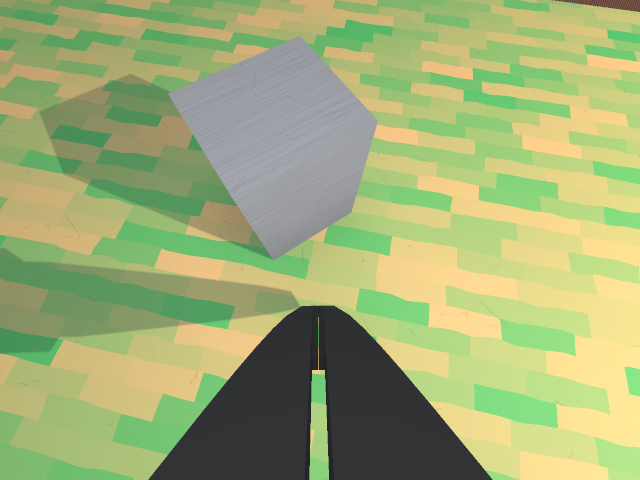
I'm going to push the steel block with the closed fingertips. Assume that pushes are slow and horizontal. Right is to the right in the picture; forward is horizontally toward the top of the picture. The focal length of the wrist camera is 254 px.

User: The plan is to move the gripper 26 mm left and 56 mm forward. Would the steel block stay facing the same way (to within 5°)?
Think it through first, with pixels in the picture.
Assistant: The push goes from [318, 311] to [271, 207].
In the picture, it goes mostly up.
The center of mass is at [284, 169]. Projected to the push's height, it's at [289, 194].
The push's line passes left of the center of mass.
Pushing up, left of the center of mass, turns it clockwise.
Answer: No.

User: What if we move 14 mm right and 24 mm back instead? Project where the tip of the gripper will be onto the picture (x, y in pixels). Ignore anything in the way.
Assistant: [347, 366]
